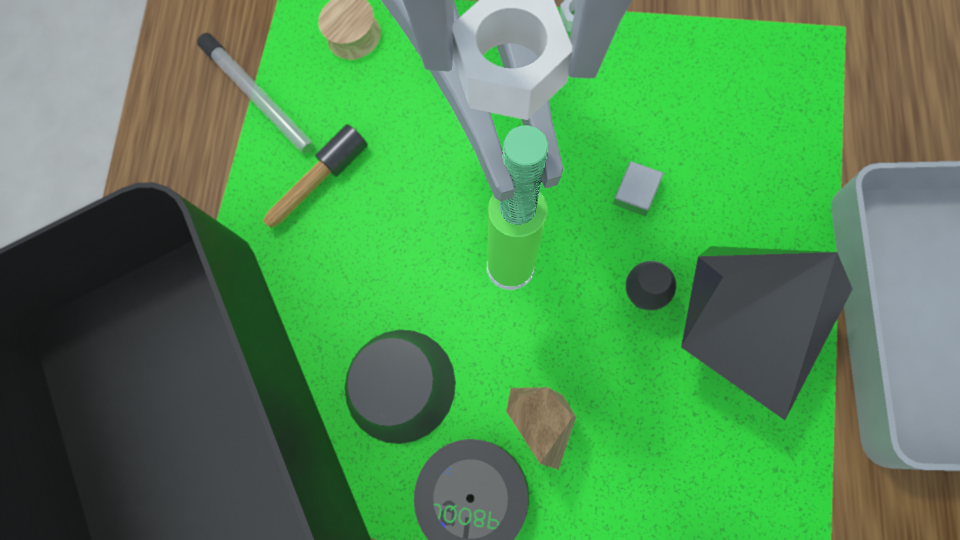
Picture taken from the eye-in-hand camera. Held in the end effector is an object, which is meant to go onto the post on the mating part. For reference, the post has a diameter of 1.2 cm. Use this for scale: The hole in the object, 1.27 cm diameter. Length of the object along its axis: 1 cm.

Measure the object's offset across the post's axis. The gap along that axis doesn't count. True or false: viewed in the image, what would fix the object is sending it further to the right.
True
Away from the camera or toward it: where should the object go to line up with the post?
Away from it
